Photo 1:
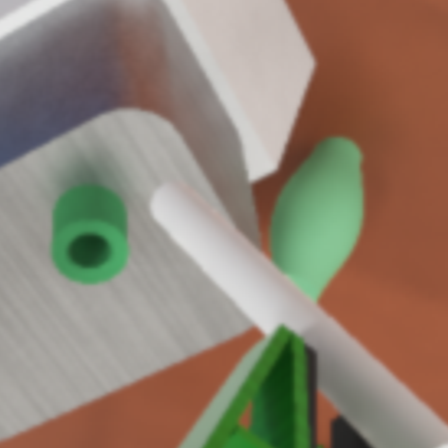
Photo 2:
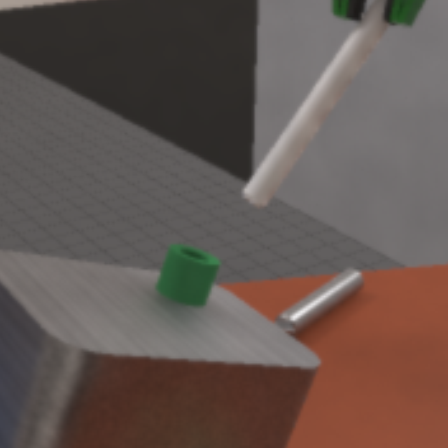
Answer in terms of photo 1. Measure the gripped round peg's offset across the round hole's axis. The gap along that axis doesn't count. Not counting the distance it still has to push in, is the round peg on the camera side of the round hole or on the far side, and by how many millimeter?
On the camera side, 16.9 mm.
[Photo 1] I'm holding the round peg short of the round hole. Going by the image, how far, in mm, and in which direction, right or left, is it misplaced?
12.5 mm, right
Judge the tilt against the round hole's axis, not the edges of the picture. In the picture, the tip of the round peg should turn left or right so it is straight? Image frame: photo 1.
right
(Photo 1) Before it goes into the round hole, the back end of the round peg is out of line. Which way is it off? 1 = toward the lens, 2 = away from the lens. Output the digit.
1
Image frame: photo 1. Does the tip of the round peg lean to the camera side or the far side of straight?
It leans to the far side, by 10°.
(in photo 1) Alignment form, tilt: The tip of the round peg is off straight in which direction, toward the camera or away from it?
The tip is off straight by 10° away from the camera.
